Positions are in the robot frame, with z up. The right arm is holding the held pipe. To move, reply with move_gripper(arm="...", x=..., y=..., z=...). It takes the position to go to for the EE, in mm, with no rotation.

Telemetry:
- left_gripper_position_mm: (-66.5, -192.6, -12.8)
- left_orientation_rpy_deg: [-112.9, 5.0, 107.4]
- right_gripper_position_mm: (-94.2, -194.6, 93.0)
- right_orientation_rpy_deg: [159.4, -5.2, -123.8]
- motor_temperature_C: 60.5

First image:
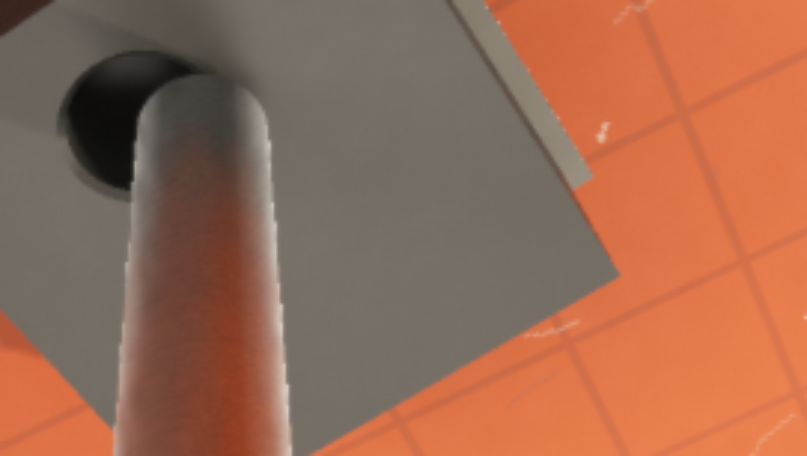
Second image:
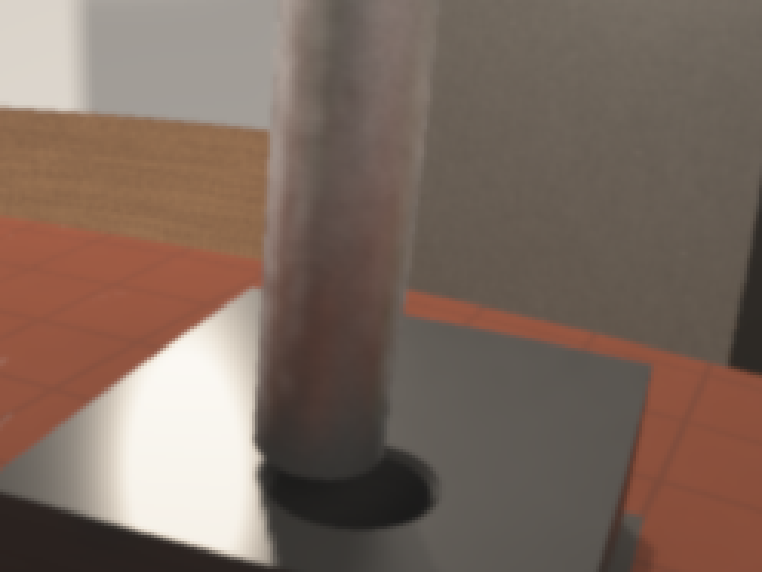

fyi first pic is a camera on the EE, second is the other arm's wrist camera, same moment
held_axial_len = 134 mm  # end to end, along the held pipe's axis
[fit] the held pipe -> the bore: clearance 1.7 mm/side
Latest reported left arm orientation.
[-112.9, 5.0, 107.4]
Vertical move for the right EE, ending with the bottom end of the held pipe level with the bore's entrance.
move_gripper(arm="right", x=-94.2, y=-194.6, z=90.6)
